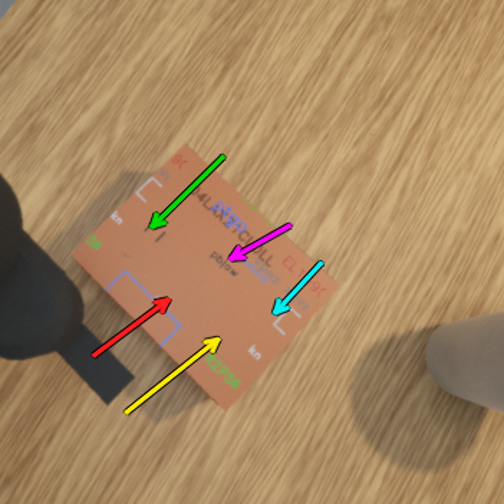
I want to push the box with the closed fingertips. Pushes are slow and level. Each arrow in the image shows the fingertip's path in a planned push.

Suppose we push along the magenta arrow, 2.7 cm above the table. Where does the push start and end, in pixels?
From [289, 225] to [231, 258]

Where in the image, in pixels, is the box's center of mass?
[198, 275]

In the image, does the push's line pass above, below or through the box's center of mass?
Through it

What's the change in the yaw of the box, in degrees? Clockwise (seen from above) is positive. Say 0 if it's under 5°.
0
